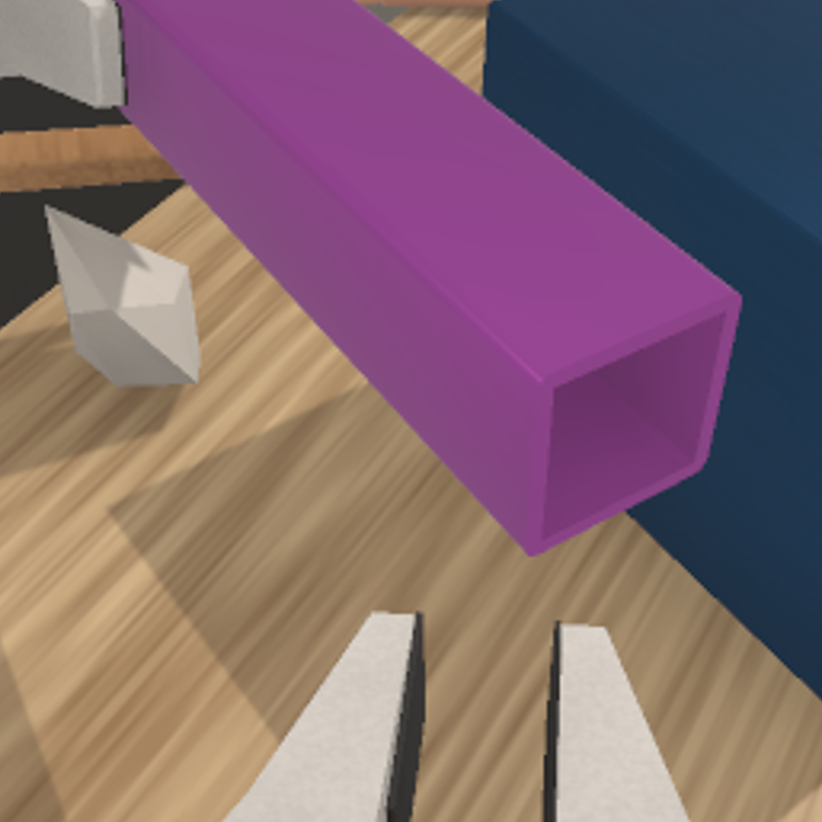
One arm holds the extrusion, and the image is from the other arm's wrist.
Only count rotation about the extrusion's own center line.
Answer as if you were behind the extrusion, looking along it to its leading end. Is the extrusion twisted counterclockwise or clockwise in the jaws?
clockwise
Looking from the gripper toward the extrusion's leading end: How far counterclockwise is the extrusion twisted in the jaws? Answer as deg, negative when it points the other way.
-8
